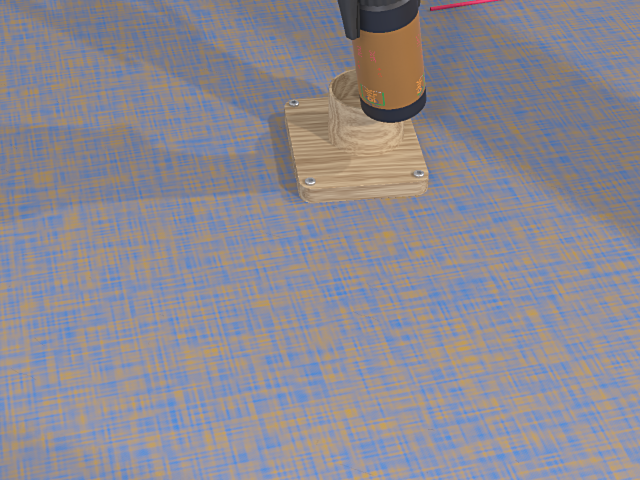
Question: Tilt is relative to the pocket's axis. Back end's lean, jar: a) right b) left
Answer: b

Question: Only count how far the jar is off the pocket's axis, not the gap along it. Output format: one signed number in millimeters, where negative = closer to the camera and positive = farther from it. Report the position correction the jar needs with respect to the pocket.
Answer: 19

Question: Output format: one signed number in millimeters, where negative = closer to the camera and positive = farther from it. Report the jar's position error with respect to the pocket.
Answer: -19

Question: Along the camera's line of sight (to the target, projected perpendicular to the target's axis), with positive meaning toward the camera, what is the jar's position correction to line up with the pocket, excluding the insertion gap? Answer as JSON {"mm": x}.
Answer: {"mm": -19}

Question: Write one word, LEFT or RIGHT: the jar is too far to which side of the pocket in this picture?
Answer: RIGHT

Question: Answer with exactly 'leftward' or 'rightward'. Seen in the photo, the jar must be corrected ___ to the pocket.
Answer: leftward

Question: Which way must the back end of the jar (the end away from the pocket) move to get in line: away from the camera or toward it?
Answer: Away from the camera

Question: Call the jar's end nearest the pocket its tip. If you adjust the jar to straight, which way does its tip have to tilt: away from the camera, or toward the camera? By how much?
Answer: Toward the camera, 8 degrees
